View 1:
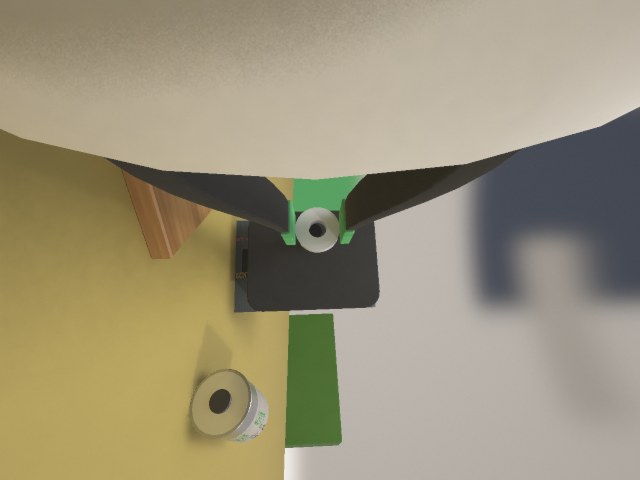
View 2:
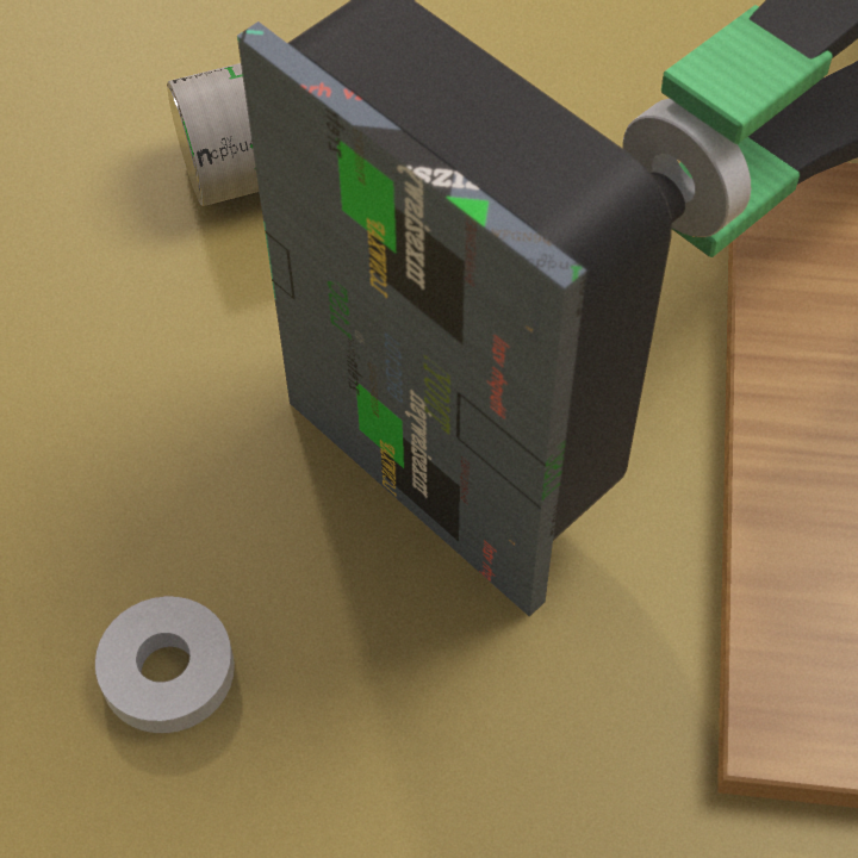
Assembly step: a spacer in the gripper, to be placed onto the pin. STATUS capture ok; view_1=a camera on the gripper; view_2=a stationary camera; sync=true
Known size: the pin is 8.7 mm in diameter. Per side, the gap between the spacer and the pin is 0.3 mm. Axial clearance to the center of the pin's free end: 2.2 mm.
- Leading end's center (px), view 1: (317, 231)
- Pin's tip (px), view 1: (313, 231)
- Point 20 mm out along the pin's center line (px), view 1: (313, 221)
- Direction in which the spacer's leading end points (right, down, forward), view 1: [-0.01, 0.22, 0.97]
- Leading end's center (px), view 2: (673, 178)
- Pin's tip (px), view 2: (665, 194)
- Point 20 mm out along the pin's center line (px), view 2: (742, 131)
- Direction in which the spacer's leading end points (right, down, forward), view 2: [-0.72, 0.58, -0.38]
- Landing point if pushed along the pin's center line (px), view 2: (664, 185)
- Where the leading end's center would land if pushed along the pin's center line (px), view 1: (317, 232)
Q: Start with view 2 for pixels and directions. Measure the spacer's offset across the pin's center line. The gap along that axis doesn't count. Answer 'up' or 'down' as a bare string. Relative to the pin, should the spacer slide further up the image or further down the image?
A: down
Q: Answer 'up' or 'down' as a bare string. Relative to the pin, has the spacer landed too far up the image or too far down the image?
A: up
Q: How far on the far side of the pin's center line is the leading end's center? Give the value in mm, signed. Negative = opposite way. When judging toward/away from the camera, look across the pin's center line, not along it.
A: -2
